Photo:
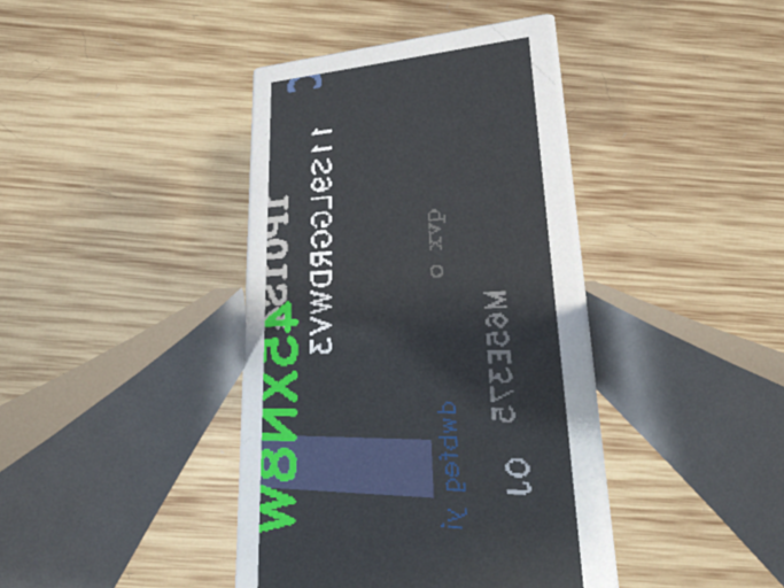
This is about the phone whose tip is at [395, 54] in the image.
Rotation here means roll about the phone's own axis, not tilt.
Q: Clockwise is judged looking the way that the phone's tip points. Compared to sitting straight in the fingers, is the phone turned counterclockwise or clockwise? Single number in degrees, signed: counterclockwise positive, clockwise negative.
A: 14.5
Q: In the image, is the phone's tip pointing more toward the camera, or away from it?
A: away
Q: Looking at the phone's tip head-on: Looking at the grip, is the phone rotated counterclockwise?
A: no
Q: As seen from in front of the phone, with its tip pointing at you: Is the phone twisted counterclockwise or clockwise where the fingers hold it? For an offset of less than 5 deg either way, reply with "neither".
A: clockwise
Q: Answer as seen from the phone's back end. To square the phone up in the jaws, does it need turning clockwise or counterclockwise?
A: clockwise
